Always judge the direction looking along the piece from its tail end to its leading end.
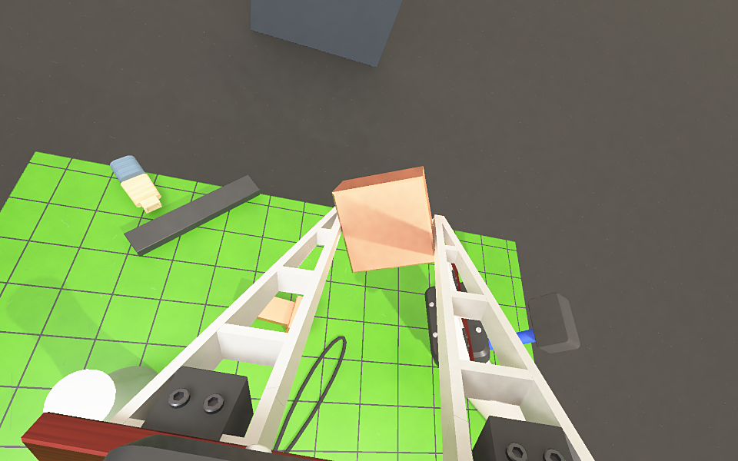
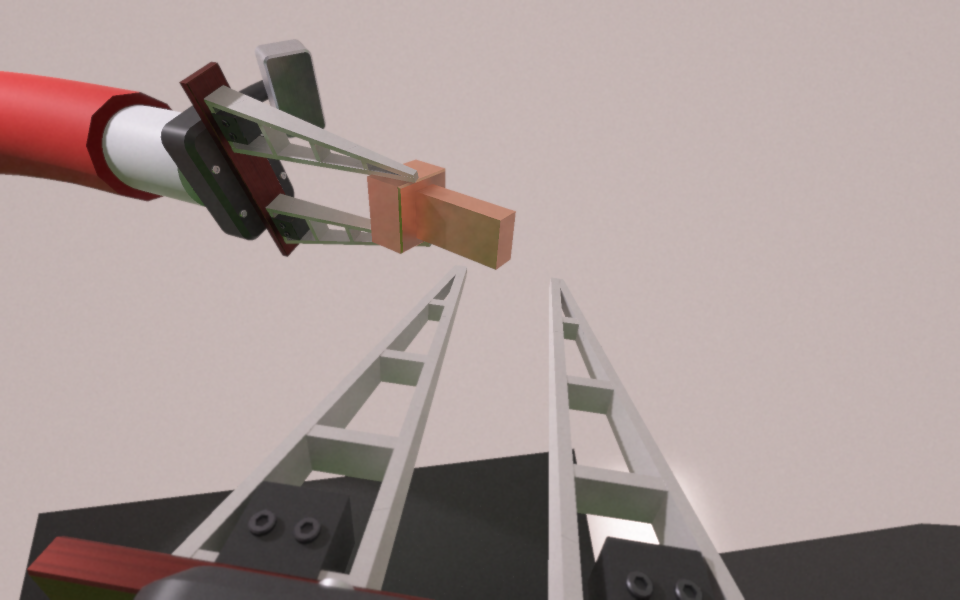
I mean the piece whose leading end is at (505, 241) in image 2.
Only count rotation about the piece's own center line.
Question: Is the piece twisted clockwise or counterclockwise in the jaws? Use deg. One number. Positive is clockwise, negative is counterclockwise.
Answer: -18
